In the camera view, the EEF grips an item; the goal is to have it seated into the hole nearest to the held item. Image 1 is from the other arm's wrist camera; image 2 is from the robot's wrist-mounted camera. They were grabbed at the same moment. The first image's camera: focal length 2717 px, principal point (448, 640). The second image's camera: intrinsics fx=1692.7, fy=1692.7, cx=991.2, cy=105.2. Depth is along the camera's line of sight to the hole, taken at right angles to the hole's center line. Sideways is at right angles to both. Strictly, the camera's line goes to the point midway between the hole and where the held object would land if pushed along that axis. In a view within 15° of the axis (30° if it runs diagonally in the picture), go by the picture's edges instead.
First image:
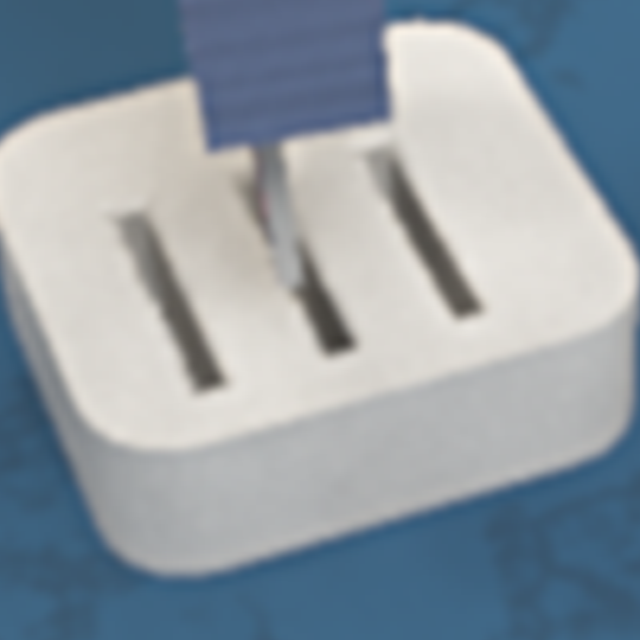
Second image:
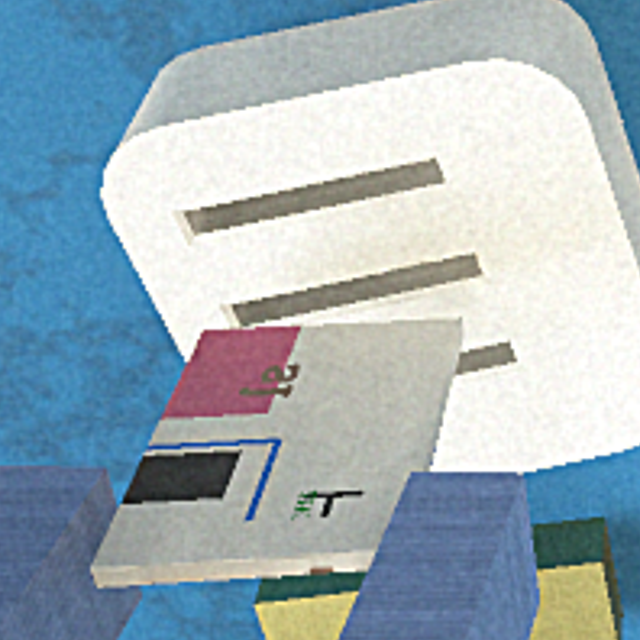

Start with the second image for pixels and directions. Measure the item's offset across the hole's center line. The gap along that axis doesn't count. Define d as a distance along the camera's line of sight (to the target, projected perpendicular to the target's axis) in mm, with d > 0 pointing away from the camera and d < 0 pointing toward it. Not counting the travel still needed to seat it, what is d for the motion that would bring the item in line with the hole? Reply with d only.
1.4
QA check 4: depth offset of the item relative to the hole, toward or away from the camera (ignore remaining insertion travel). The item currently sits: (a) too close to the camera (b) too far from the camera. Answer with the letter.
a
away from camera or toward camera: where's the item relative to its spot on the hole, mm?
toward camera, 1.4 mm
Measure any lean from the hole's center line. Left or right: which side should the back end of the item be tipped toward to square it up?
Right
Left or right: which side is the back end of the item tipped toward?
Left
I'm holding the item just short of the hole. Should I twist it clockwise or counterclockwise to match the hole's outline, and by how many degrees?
Counterclockwise, 11 degrees.
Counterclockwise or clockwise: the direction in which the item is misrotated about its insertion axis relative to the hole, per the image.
clockwise
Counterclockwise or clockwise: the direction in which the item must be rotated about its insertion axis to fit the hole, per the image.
counterclockwise
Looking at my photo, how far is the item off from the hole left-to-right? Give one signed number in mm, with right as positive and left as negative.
-0.9 mm
